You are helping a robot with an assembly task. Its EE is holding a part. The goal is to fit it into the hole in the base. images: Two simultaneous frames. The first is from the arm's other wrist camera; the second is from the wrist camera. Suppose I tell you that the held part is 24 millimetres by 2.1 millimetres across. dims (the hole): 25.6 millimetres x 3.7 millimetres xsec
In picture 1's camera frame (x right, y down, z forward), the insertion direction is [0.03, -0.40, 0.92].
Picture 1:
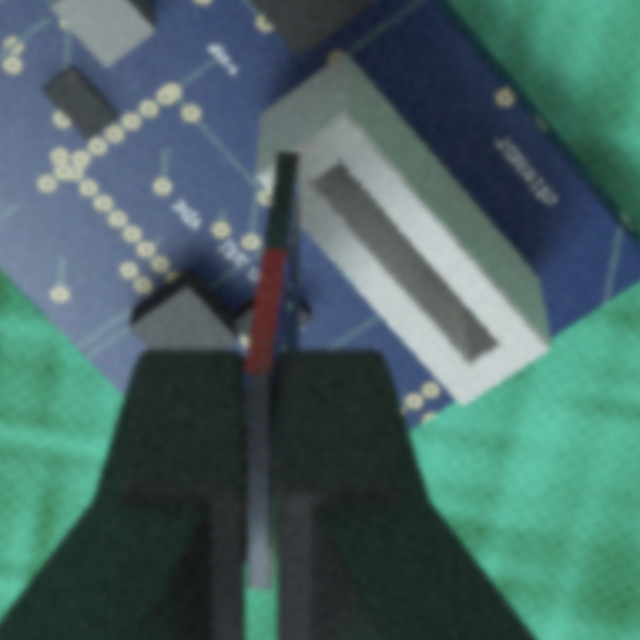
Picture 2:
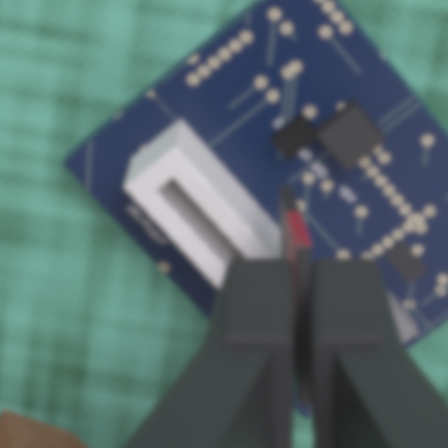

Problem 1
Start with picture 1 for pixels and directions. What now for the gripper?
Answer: Swing the part's tail end 4 deg right and 7 deg toward the camera, pivoting on its leading end. Turn it 39 deg counterclockwise, as seen from its tail end. Shift the part 1.1 cm right and 0.2 cm away from the camera. Then slide it straight in.
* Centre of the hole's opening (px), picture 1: (406, 265)
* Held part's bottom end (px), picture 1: (288, 254)
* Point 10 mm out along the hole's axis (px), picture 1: (410, 319)
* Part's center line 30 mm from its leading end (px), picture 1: (260, 470)
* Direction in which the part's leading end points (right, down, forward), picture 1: [0.09, -0.51, 0.86]
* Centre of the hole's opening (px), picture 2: (215, 241)
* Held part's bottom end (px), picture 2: (286, 256)
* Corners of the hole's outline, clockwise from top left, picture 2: (155, 191), (173, 178), (274, 288), (257, 301)
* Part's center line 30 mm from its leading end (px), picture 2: (303, 323)
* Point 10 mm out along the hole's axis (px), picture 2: (213, 268)
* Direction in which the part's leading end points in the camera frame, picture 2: [-0.09, -0.16, 0.98]
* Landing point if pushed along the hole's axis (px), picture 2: (286, 251)
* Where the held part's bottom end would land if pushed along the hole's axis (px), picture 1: (289, 245)
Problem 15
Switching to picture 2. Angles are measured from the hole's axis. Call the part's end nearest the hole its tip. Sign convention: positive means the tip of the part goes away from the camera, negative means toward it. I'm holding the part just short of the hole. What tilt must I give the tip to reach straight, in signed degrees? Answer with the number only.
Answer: -7
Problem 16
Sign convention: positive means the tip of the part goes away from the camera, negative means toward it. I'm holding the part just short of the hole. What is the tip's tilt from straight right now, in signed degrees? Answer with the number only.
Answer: 7
